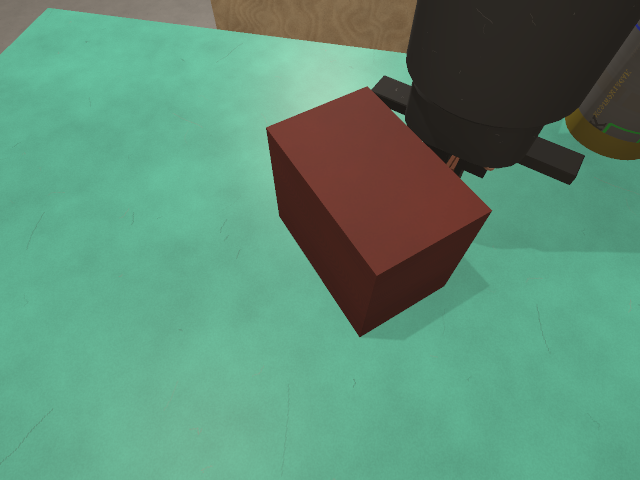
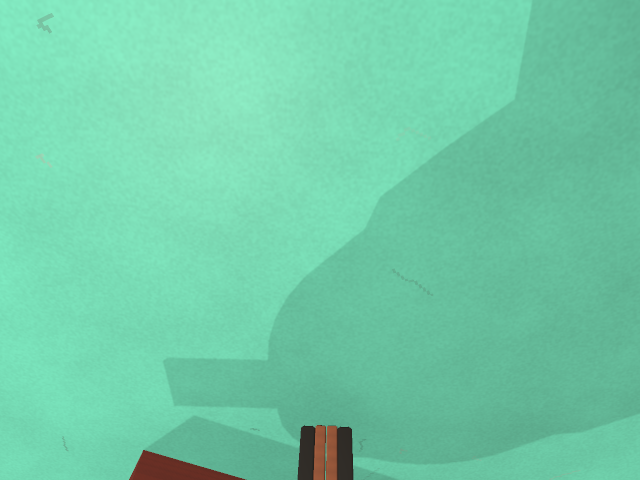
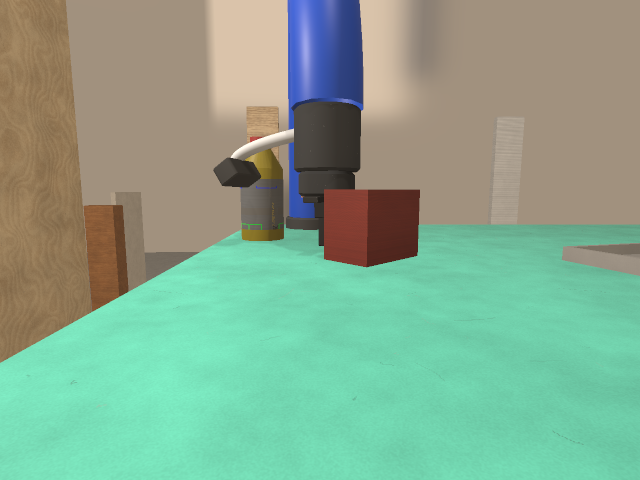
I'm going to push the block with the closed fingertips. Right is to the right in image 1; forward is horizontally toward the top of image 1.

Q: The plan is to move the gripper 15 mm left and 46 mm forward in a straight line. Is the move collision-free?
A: Yes.
